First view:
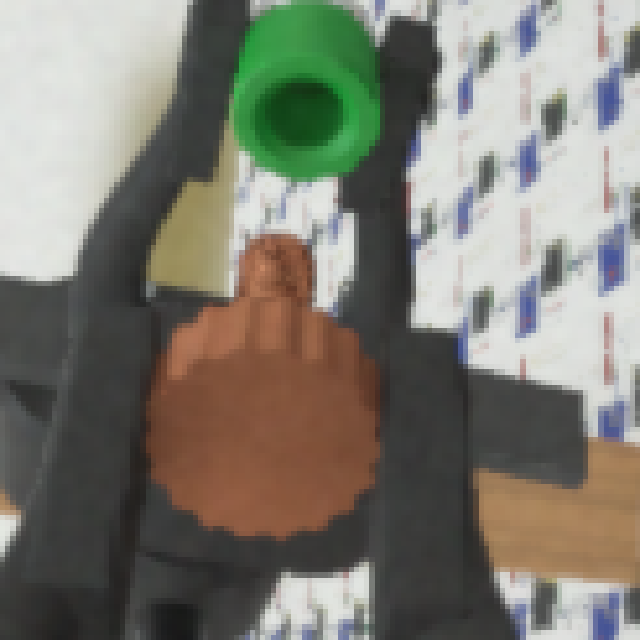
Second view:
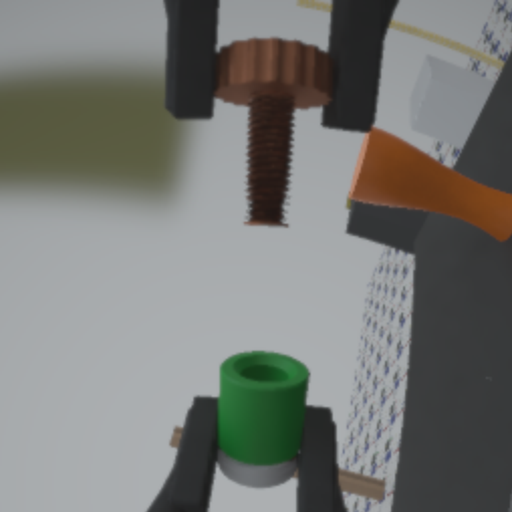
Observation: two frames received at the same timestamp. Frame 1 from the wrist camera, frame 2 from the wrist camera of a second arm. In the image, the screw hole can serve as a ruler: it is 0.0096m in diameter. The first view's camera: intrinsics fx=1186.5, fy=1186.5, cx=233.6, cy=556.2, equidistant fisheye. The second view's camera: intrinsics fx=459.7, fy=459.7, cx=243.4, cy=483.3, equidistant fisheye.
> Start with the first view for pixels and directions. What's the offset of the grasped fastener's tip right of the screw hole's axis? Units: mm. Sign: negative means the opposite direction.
-2

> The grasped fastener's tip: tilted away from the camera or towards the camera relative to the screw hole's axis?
away
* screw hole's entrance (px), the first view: (305, 121)
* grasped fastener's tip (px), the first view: (277, 263)
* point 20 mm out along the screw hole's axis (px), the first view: (300, 209)
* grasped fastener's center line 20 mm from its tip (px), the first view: (268, 371)
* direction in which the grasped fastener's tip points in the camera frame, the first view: [0.07, -0.67, 0.74]
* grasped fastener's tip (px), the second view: (266, 226)
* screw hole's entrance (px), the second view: (265, 367)
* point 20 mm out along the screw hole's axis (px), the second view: (272, 267)
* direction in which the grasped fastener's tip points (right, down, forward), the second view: [-0.04, 0.84, 0.54]
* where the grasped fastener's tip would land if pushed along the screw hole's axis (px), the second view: (256, 371)
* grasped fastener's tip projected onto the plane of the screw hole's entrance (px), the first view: (289, 132)
